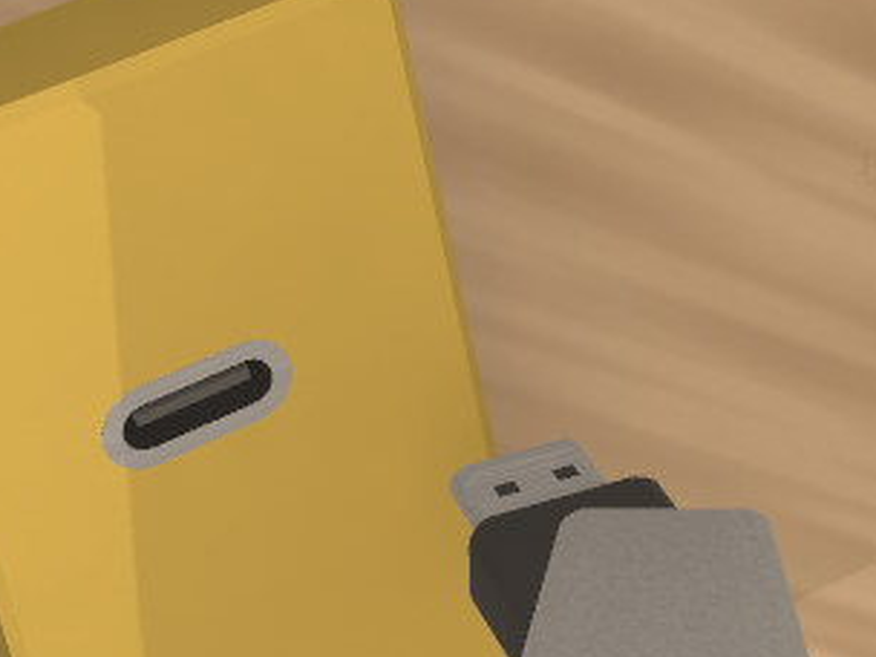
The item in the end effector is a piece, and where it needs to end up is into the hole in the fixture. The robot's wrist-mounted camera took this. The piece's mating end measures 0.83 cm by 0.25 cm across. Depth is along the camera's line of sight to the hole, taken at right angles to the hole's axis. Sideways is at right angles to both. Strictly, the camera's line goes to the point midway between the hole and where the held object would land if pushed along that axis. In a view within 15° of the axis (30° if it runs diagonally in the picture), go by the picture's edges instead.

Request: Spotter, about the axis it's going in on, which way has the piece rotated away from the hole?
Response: Clockwise

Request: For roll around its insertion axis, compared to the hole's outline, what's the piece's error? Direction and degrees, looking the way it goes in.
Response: Clockwise 9°

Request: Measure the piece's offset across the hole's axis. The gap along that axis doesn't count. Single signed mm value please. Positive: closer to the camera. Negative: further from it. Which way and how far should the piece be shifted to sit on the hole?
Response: 16.4

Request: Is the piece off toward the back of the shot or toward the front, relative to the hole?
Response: Toward the back

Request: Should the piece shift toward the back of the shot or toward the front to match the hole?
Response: Toward the front

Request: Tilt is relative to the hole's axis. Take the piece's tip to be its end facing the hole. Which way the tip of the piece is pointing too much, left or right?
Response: It points too much to the right.

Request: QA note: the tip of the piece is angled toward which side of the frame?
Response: Right

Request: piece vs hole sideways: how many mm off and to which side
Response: 12.0 mm, right

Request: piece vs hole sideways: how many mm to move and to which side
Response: 12.0 mm, left
